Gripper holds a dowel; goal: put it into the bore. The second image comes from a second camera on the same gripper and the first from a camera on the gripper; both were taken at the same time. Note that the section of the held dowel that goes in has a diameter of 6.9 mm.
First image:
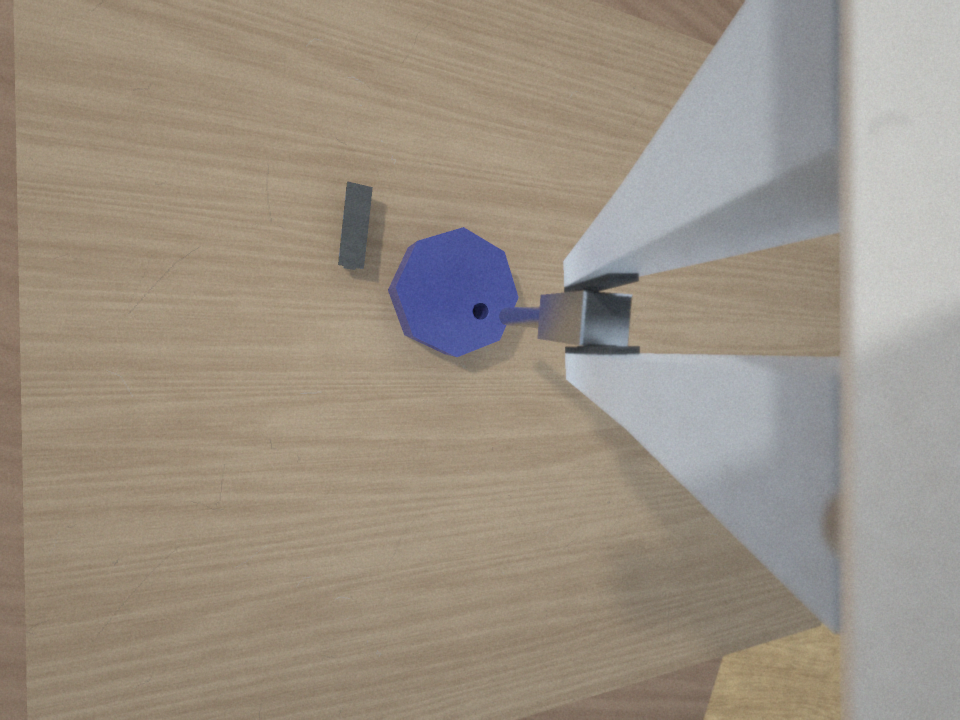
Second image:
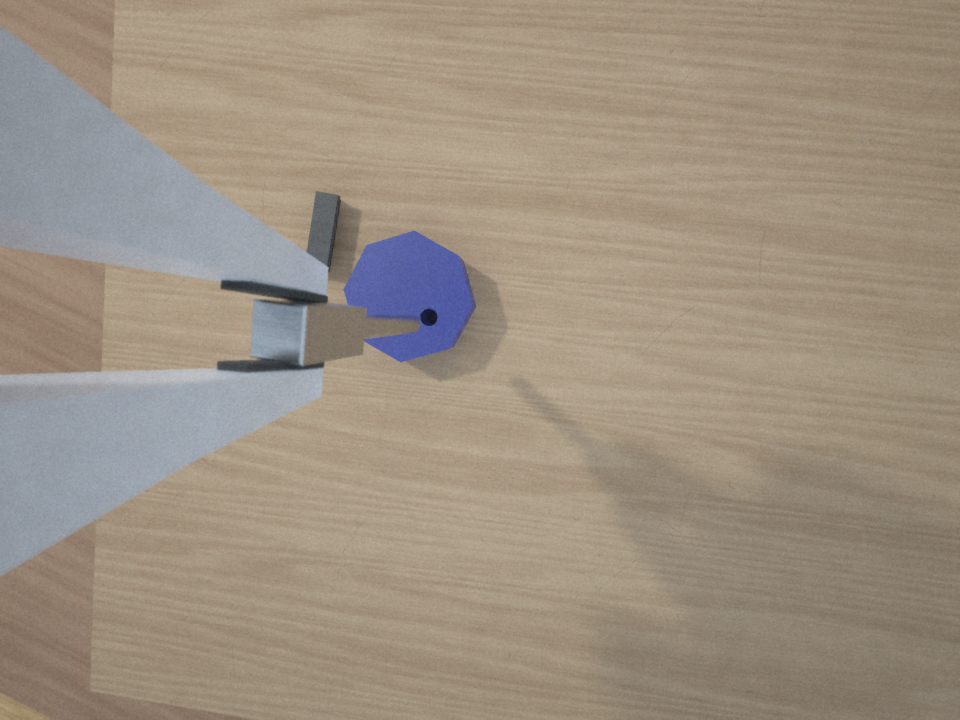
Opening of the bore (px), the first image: (481, 311)
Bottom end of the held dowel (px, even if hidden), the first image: (507, 316)
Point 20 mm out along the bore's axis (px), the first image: (498, 310)
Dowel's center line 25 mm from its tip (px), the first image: (528, 317)
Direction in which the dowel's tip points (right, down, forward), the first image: [-0.25, -0.10, 0.96]
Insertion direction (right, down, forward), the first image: [-0.37, -0.07, 0.93]
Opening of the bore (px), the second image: (428, 317)
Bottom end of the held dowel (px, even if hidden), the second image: (412, 324)
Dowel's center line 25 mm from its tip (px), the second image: (383, 325)
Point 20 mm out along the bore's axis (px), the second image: (418, 317)
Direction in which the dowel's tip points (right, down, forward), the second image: [0.20, -0.09, 0.98]
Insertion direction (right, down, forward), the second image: [0.07, -0.08, 0.99]
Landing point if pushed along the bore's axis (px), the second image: (427, 323)
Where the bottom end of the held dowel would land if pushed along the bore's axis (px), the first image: (480, 317)
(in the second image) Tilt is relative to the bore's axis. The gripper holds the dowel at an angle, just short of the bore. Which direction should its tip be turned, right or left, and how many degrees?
Left, 7 degrees
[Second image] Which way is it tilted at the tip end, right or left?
right
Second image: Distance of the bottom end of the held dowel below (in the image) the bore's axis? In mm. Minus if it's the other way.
2.5
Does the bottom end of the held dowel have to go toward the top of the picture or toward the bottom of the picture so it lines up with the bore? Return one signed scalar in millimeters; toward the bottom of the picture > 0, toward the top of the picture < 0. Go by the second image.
-2.5
